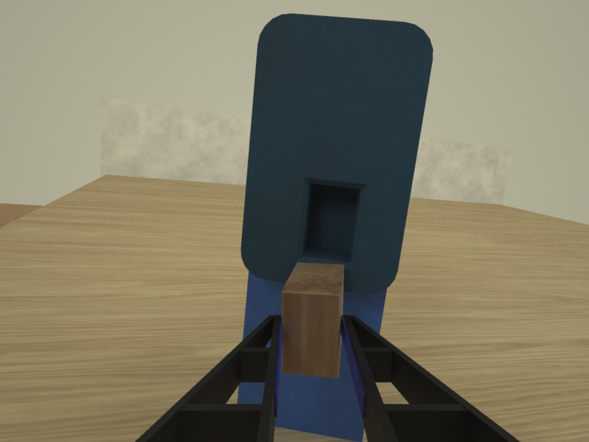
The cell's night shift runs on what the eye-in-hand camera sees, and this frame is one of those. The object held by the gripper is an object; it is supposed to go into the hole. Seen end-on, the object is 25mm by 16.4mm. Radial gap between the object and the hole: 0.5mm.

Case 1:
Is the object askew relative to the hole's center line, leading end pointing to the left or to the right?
Right
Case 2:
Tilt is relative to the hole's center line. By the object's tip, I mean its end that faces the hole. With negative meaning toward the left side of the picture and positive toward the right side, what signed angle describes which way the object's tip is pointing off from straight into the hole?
+2°
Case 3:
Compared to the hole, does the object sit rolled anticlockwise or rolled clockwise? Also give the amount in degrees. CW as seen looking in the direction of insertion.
6° anticlockwise
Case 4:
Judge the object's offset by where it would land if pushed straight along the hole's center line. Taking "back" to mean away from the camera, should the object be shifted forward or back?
forward
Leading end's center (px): (320, 297)
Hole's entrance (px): (330, 224)
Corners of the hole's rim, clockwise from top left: (309, 183), (361, 189), (350, 264), (301, 257)
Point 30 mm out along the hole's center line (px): (327, 246)
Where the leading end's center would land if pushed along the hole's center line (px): (320, 296)
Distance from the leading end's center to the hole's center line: 26.4 mm
